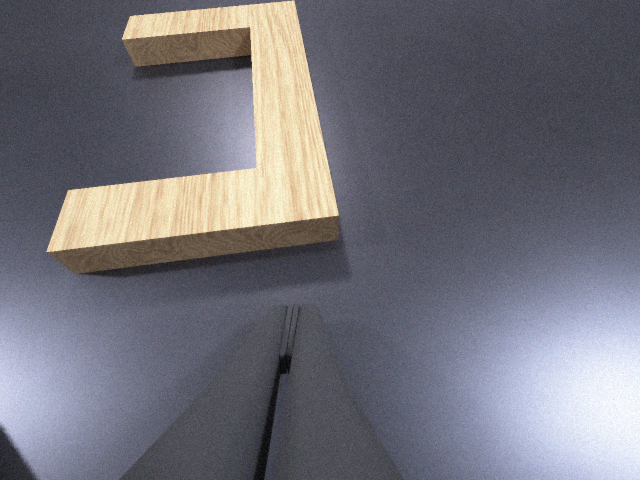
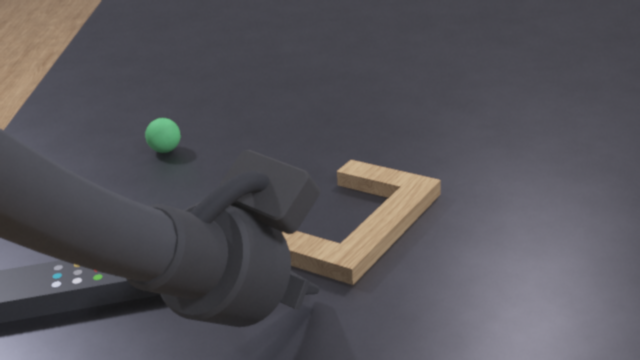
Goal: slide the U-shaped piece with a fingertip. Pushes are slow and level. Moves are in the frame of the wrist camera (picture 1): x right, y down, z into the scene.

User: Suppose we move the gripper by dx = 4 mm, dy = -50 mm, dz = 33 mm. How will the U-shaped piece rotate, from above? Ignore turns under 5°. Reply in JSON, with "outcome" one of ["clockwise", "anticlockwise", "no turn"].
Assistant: {"outcome": "anticlockwise"}

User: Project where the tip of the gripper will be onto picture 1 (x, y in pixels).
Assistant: (311, 168)

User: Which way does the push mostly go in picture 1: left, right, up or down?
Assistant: up

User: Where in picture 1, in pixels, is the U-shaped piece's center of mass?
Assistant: (237, 100)

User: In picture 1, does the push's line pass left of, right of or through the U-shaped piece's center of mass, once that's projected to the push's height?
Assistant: Right of it

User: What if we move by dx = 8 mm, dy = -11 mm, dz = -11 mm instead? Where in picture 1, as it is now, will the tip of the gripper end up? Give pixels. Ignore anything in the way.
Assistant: (319, 279)

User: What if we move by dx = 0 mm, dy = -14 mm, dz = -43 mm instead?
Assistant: (276, 280)
